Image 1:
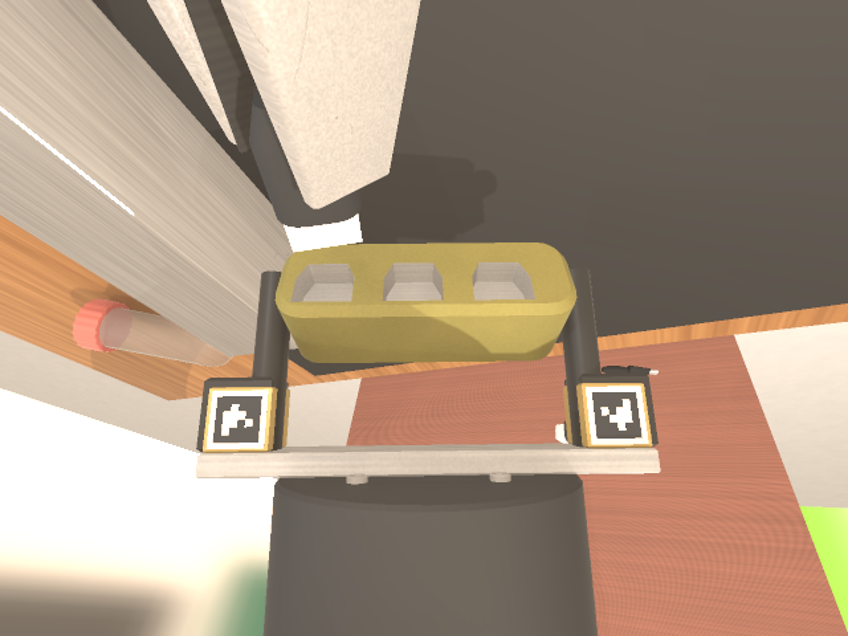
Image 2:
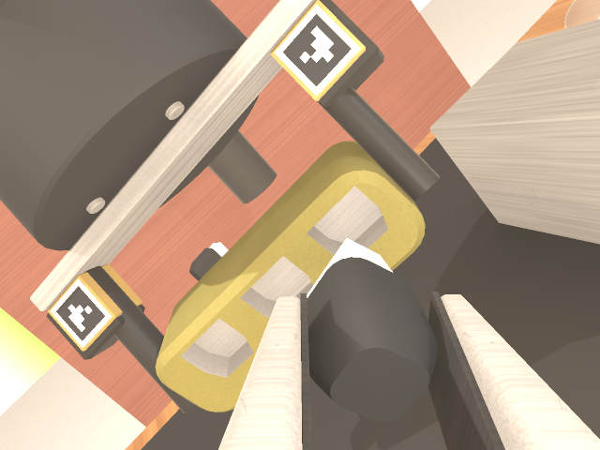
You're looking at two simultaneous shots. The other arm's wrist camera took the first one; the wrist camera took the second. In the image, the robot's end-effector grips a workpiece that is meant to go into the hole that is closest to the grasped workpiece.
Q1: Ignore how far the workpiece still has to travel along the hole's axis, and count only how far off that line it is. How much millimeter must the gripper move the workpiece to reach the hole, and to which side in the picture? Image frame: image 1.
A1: 4.1 mm to the left
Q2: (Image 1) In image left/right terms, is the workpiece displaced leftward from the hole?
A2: No
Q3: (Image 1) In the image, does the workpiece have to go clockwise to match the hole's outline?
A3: Yes.
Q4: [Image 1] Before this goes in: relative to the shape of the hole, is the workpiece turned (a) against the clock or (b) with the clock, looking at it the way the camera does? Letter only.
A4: a
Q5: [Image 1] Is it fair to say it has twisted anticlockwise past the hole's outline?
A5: Yes
